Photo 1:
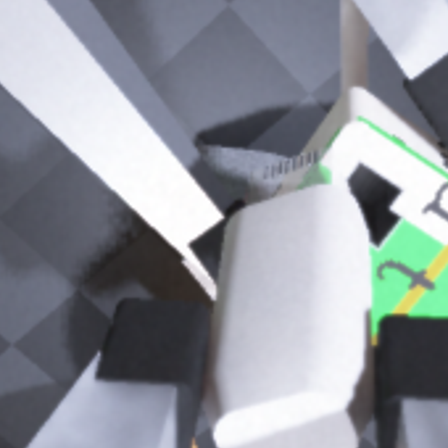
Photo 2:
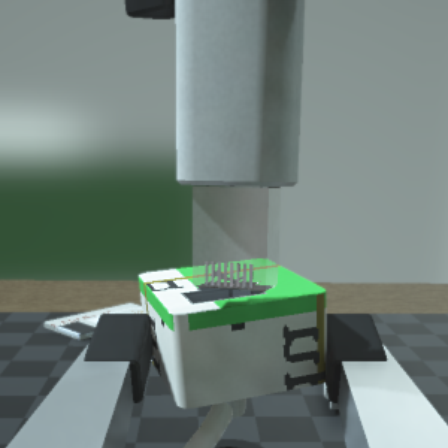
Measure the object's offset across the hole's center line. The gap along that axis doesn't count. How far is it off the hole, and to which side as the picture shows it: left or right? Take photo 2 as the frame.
2 mm to the right
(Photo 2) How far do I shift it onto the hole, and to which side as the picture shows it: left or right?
2 mm to the left
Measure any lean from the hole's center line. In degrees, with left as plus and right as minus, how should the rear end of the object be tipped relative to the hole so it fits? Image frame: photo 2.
+5°
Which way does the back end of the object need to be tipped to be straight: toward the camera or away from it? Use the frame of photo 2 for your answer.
The back end needs to be tipped toward the camera.
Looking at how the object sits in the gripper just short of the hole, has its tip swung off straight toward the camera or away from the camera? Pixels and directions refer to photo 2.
Its tip has swung 5° toward the camera.
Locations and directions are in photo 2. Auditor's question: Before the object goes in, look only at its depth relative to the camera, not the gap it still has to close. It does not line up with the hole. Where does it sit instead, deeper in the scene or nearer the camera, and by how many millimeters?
Nearer the camera, 10 mm
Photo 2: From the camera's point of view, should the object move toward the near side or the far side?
Toward the far side.
